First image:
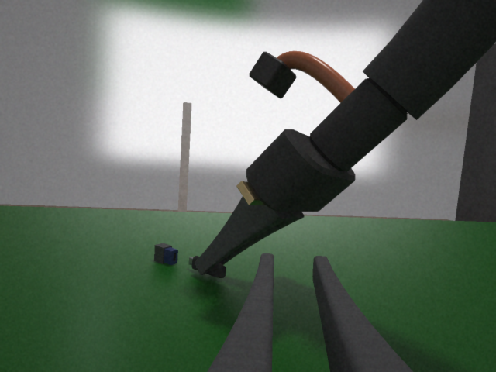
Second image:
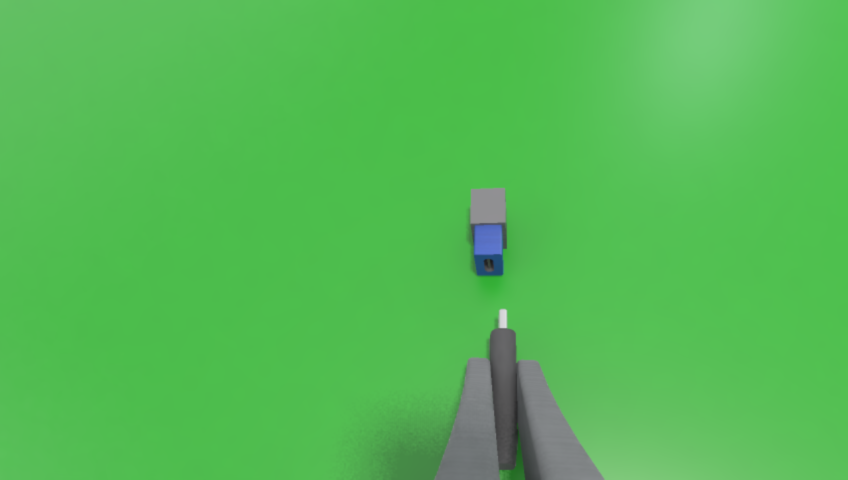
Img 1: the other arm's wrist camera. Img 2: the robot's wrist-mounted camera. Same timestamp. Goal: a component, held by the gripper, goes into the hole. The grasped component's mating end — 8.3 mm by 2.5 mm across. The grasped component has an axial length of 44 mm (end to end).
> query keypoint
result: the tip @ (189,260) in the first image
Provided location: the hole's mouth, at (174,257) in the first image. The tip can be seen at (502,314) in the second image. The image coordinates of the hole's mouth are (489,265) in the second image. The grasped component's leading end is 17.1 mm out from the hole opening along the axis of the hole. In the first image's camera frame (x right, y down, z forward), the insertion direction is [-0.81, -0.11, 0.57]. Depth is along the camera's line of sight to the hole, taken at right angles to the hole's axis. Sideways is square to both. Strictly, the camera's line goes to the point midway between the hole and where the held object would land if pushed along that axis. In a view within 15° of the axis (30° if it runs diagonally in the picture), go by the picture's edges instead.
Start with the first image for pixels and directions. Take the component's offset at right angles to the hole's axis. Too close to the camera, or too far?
Too far.
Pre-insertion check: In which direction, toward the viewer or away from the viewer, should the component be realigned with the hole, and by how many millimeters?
Toward the viewer, 3.8 mm
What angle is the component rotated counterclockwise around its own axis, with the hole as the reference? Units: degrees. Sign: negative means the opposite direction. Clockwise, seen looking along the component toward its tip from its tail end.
-6
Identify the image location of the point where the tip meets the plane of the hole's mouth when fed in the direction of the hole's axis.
(177,256)
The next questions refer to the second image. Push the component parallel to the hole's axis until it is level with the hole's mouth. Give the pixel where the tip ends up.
(502,264)
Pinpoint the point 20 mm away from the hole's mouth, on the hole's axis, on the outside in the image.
(488,322)
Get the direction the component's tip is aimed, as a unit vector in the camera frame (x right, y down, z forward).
[0.07, -0.86, 0.50]
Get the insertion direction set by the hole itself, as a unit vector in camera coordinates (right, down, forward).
[0.07, -0.86, 0.50]
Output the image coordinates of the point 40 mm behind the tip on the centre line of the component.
(503,450)
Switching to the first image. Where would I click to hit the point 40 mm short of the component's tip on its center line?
(220,271)
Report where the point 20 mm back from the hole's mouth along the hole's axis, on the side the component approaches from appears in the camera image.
(188,262)
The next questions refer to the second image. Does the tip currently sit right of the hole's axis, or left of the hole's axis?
right
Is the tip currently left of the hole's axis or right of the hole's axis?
right
